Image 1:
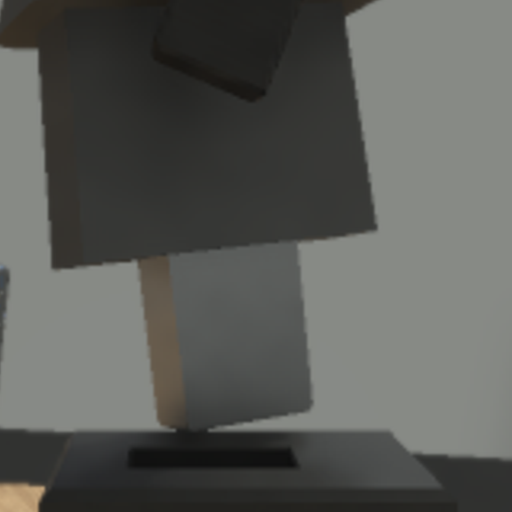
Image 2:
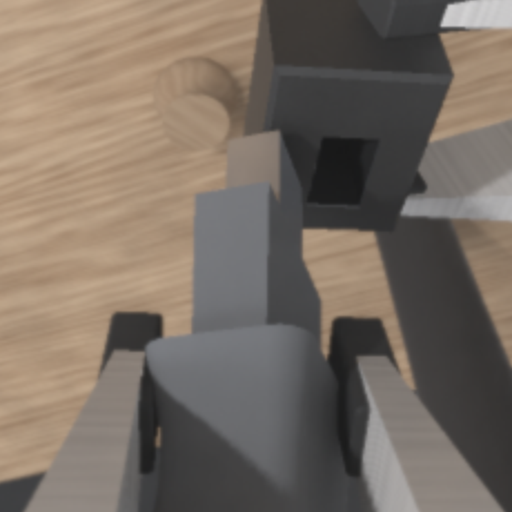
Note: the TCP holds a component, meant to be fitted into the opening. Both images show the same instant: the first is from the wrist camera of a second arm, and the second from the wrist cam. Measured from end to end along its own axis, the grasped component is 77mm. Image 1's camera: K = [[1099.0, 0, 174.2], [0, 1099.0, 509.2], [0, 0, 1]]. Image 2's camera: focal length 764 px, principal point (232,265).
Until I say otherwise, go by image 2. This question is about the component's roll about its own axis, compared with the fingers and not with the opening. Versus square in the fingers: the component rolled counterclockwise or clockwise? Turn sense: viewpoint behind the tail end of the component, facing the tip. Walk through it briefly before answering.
Across its tip, its midline runs from (243,166) to (290,158)
Square in the fingers, that would run from (242,161) to (290,164)
So it's rolled about 20° counterclockwise
So: Counterclockwise
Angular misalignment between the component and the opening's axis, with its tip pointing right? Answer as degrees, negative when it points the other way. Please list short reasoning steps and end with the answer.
Tip at (266,162)
50 mm back along its center line: (261,426)
If it were straight, that would be at (290,409)
The difference has a component of 33.1 px left
At about 7.0 px/mm, that's 33.1 / 7.0 = 4.7 mm
Its tail end leans asin(4.7 / 50) = 5° that way, so its tip points right
So: 5
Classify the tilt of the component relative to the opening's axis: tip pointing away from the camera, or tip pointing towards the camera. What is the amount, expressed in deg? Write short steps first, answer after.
Tip at (266,162)
50 mm back along its center line: (261,426)
If it were straight, that would be at (290,409)
The difference has a component of 16.7 px away from the camera
At about 3.38 px/mm, that's 16.7 / 3.38 = 4.9 mm
Its tail end leans asin(4.9 / 50) = 6° that way, so its tip points towards the camera
So: 6° towards
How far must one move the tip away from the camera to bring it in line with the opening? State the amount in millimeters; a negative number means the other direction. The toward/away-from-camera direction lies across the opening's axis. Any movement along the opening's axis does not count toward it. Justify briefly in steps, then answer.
Image 2: tip at (266,162), opening at (342,174)
Image 1: tip at (235,419), opening at (211,456)
Let g be the gap along the axis, d the offset away from image 2's camera, and s the offset to the right in image 2
s ≈ -13.4 mm
In image 2 it looks -4.7 mm out along the axis: 0.71 g + 0.7 d + 0.05 s = -4.7
In image 1 it looks 4.5 mm out along the axis: 0.98 g - 0.07 d - 0.21 s = 4.5
Solving: g = 1.2 mm, d = -7.0 mm
So: 7.0
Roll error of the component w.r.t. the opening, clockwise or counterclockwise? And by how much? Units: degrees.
23° counterclockwise
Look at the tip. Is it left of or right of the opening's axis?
Left
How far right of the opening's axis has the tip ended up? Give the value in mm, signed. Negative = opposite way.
-13.4
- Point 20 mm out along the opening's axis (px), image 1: (213,264)
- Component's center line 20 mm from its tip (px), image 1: (216,247)
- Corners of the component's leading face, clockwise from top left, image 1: (162,426), (274,407), (309,411), (191,432)
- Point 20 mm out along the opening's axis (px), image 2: (357,256)
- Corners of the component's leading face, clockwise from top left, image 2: (230,139), (279,129), (300,184), (255,191)
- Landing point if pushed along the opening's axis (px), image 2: (265,157)
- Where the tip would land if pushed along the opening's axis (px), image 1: (235,429)
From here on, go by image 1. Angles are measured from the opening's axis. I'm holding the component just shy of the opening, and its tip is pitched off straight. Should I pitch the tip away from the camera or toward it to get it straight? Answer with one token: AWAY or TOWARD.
AWAY
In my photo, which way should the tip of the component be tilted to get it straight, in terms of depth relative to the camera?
Away from the camera
